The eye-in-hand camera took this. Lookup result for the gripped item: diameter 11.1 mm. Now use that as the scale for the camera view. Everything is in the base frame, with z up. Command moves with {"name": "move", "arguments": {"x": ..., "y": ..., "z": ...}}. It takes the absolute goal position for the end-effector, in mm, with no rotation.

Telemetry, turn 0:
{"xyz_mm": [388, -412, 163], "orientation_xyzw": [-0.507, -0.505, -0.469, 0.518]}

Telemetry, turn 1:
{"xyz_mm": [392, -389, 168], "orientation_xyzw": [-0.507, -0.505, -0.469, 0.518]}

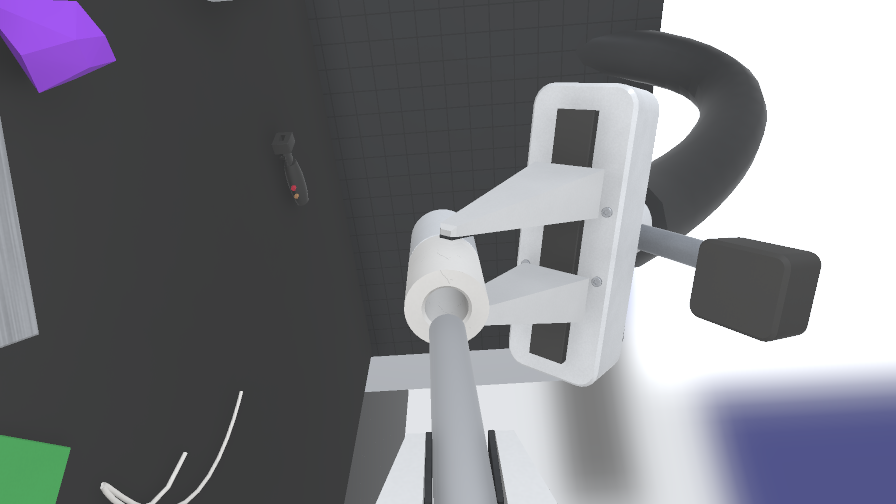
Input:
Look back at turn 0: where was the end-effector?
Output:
[388, -412, 163]

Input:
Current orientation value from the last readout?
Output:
[-0.507, -0.505, -0.469, 0.518]
